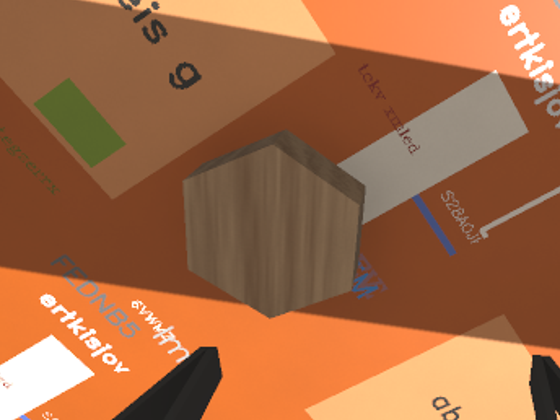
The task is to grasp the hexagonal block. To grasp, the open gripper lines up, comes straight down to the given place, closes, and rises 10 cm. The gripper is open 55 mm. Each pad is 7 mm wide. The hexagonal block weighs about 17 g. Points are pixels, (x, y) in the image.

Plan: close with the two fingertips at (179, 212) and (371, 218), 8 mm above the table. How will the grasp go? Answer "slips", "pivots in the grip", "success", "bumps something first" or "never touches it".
success
